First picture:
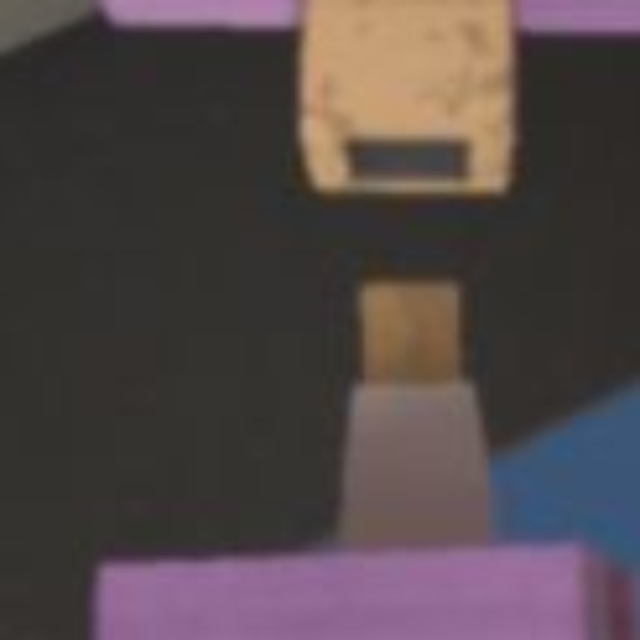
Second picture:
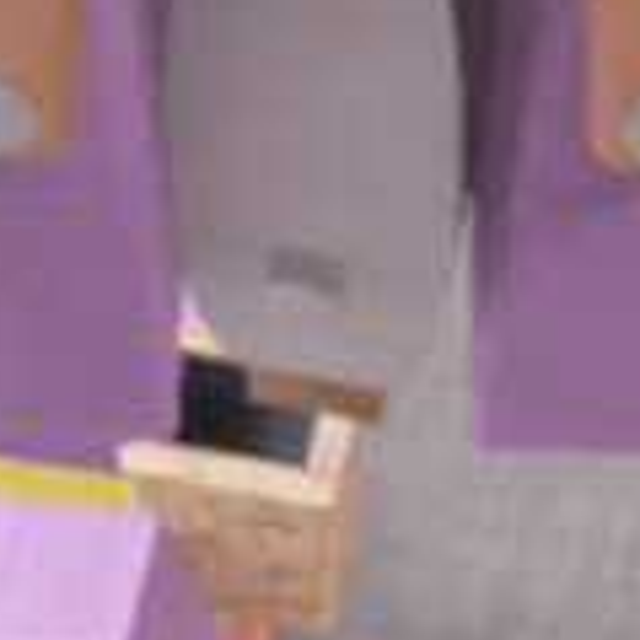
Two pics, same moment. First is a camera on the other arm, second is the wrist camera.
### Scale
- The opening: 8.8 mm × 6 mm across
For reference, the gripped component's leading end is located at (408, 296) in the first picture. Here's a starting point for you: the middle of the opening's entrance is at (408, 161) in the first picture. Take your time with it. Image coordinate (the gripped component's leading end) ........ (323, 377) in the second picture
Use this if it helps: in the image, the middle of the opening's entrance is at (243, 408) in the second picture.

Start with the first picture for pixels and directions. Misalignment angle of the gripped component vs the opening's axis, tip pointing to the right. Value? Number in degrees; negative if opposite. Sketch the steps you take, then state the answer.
Tip at (408, 296)
10 mm back along its center line: (415, 483)
If it were straight, that would be at (406, 483)
The difference has a component of 9.0 px to the right
At about 19.01 px/mm, that's 9.0 / 19.01 = 0.5 mm
Its tail end leans asin(0.5 / 10) = 3° that way, so its tip points to the left
Answer: -3

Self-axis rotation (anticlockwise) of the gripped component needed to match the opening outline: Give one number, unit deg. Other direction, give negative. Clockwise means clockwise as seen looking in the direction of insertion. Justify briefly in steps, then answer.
Across its tip, its midline runs from (363, 297) to (454, 295)
Matched to the opening, that would run from (363, 298) to (454, 294)
So it's rolled about 1° clockwise
Answer: 1

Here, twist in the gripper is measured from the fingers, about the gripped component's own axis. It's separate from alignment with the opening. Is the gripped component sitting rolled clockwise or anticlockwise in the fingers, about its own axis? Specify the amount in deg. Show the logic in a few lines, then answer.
Across its tip, its midline runs from (363, 297) to (454, 295)
Square in the fingers, that would run from (364, 299) to (453, 293)
So it's rolled about 11° clockwise
Answer: Clockwise, 11°

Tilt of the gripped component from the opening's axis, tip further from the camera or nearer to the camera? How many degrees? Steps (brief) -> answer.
If it were straight, the gripped component would be seen about 80° from end-on
It's seen about 79° from end-on
Its tail end leans 80 - 79 = 1° nearer to the camera, so its tip points further from the camera
Answer: Further, 1°

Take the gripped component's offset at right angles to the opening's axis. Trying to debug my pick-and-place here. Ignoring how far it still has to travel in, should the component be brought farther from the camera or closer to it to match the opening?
Closer

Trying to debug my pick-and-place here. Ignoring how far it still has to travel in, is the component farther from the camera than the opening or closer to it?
Farther
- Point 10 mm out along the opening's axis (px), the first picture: (406, 352)
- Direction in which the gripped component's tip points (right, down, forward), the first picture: [-0.03, -0.98, 0.22]
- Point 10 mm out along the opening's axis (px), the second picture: (238, 332)
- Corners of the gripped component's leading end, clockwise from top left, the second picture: (267, 327), (398, 353), (380, 428), (248, 401)
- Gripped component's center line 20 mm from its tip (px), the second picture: (328, 176)
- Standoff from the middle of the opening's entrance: 6.3 mm
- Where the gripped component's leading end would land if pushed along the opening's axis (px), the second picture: (322, 423)
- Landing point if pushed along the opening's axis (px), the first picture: (410, 182)
